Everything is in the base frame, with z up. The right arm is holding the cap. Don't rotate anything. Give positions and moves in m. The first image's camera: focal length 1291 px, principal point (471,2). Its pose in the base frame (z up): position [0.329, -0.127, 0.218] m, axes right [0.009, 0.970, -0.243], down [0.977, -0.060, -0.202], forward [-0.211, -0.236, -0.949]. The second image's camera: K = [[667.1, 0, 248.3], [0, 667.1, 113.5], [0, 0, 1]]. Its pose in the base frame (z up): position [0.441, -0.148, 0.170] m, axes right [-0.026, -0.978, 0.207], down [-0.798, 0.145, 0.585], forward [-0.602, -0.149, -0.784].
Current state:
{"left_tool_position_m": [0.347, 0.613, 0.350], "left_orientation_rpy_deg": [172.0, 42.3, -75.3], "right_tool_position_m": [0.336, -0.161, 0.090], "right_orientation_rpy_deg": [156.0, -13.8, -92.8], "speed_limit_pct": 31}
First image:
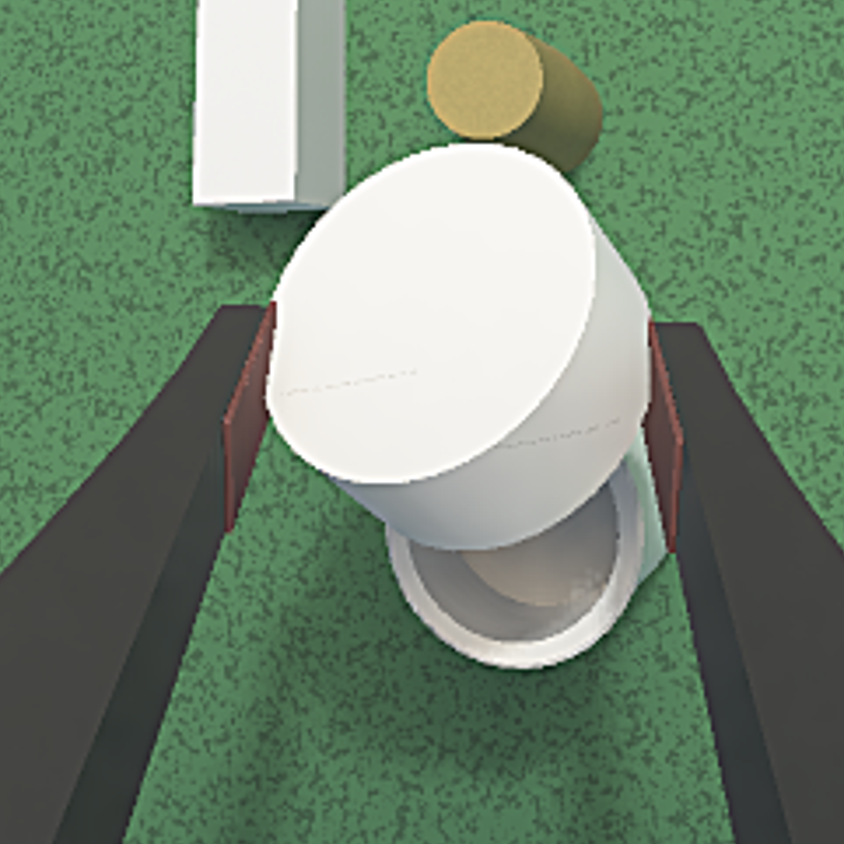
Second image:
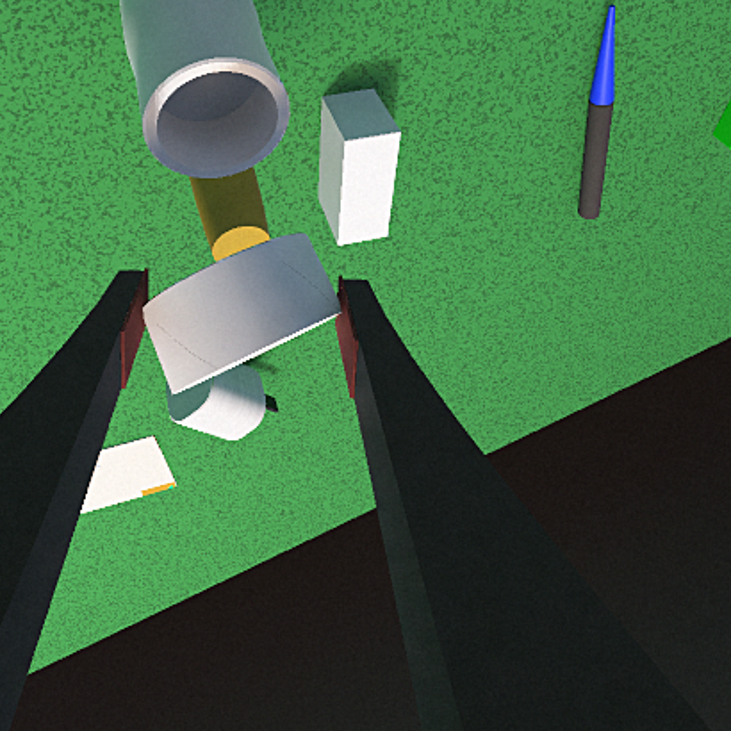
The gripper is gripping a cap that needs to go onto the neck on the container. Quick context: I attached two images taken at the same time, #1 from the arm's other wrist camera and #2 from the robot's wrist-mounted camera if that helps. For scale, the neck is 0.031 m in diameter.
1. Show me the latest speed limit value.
31%
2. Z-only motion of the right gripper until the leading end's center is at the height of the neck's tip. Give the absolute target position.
[0.336, -0.161, 0.067]
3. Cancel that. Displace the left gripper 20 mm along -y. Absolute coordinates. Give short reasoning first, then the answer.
Now at [0.347, 0.613, 0.350]
Move by [0.000, -0.020, 0.000]
x: 0.347 + 0.000 = 0.347
y: 0.613 - 0.020 = 0.593
z: 0.350 + 0.000 = 0.350
=> [0.347, 0.593, 0.350]
